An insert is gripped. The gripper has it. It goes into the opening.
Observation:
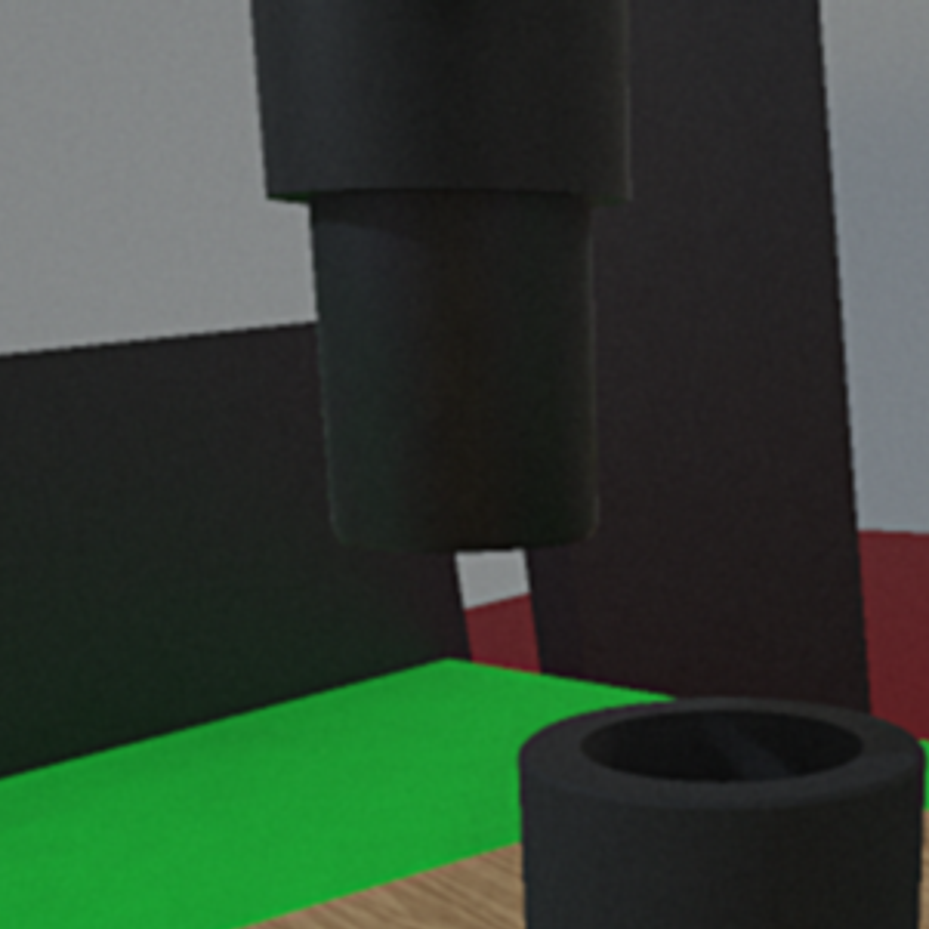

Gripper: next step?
Shift the insert 16.4 mm right. Then guide it straight in.
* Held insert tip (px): (467,535)
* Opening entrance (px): (722,743)
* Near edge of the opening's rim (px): (734,783)
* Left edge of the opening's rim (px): (579,746)
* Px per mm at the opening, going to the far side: 4.0
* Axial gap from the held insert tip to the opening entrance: 14.1 mm
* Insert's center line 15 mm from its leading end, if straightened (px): (455,289)
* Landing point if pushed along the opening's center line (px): (477,748)
